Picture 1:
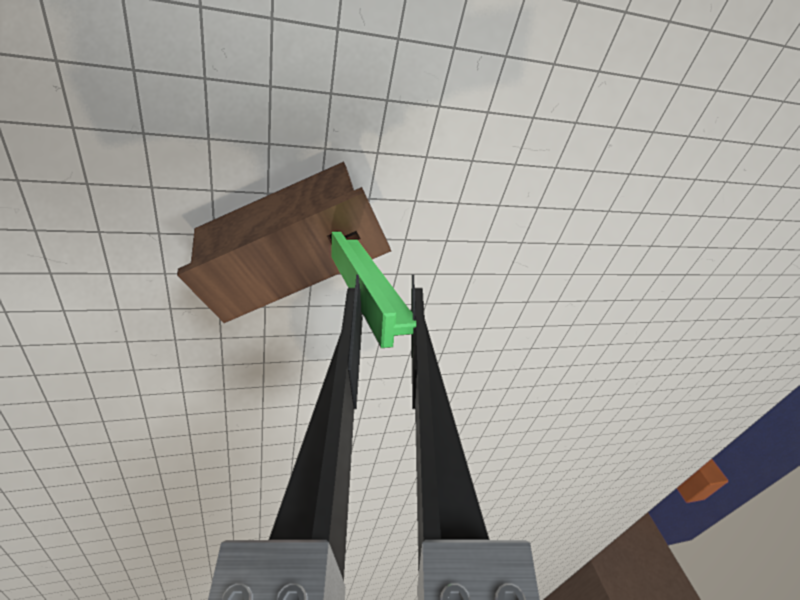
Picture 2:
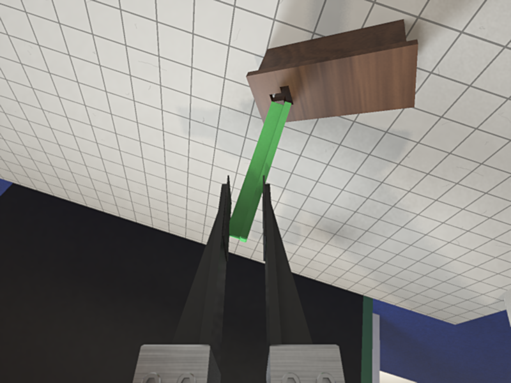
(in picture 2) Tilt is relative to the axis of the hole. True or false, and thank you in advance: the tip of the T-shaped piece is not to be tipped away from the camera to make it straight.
False
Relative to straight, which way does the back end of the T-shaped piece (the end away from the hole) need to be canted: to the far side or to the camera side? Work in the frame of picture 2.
Camera side
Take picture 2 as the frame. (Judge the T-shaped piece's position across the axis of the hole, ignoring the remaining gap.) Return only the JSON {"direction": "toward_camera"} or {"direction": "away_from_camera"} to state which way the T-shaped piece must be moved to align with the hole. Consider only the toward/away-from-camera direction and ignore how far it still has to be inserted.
{"direction": "toward_camera"}
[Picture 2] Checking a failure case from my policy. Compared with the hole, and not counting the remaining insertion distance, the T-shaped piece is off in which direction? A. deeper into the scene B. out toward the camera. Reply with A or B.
A
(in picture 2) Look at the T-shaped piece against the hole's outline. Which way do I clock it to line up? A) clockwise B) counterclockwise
B
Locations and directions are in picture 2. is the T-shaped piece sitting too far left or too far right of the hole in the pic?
too far right
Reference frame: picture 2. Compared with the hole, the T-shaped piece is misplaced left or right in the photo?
Right
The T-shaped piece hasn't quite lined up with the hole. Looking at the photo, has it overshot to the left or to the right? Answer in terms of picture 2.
It has overshot to the right.
